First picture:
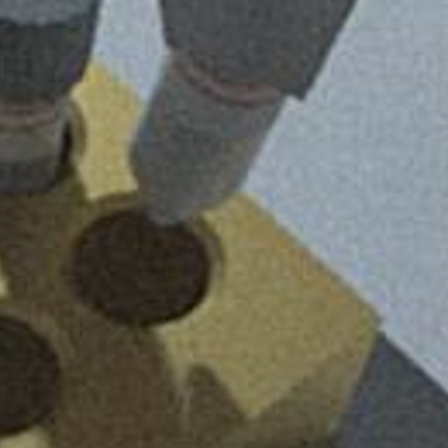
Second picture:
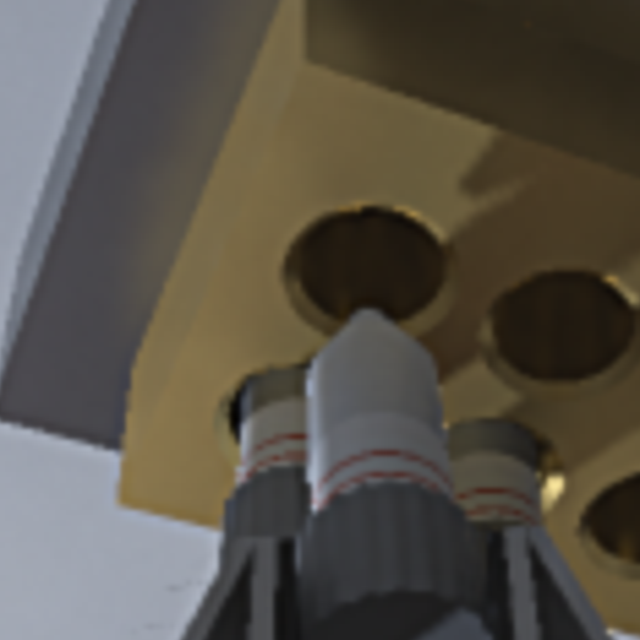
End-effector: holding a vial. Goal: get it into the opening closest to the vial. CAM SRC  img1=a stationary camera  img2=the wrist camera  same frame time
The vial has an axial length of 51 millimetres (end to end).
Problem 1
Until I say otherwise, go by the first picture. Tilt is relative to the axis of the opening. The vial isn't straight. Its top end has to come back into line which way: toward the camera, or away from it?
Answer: away
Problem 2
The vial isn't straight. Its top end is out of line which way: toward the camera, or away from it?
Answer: toward
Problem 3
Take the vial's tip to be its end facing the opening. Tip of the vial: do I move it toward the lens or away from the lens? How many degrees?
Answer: Toward the lens, 3°
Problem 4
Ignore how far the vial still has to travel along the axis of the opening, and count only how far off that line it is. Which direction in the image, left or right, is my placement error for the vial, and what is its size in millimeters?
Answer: Right, 0.8 mm
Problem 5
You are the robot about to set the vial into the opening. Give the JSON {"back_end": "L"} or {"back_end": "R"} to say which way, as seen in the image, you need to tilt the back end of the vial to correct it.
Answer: {"back_end": "L"}
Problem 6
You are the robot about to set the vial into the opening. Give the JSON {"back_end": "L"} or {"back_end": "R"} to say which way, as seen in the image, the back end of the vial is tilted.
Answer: {"back_end": "R"}
